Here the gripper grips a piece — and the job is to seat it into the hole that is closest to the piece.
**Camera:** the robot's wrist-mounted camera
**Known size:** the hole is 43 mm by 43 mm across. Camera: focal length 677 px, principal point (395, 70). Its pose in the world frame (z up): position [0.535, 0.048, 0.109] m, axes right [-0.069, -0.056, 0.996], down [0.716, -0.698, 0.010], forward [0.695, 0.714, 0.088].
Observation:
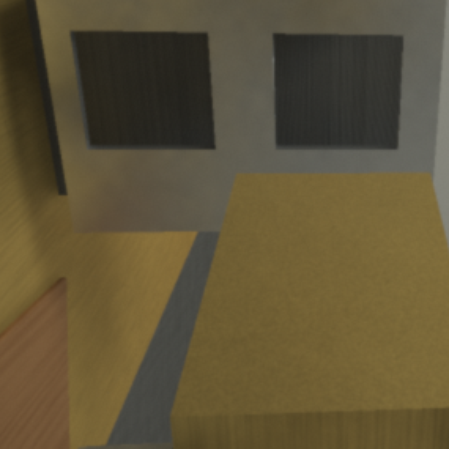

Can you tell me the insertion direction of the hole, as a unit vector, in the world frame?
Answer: [0.37, 0.93, 0.00]
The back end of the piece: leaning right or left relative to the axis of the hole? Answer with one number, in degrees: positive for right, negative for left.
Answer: 0
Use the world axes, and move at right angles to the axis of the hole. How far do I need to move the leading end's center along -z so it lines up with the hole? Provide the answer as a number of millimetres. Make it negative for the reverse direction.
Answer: -0.9
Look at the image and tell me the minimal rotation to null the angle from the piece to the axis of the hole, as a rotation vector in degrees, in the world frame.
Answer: [0, 0, 0]
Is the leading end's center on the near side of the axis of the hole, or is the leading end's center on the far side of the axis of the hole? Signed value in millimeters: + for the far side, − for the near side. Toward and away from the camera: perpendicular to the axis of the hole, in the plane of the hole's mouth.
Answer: -0.1
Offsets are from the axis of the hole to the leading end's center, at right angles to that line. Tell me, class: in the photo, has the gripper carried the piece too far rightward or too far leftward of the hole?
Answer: It has carried it too far leftward.
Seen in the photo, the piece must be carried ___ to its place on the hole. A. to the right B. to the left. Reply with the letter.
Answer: A
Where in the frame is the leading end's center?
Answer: (333, 253)
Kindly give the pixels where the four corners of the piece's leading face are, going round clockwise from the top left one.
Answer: (236, 173), (430, 172), (419, 323), (244, 327)
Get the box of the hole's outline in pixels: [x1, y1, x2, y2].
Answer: [272, 33, 403, 149]
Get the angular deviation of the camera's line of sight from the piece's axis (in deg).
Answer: 37
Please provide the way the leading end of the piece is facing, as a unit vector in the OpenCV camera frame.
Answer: [-0.08, -0.37, 0.92]
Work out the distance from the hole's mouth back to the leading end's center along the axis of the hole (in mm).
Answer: 86.1
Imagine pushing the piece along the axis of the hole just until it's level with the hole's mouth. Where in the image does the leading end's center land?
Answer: (335, 93)
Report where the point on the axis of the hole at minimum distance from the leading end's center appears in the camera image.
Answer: (337, 253)
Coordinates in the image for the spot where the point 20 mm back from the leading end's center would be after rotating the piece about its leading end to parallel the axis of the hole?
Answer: (333, 317)
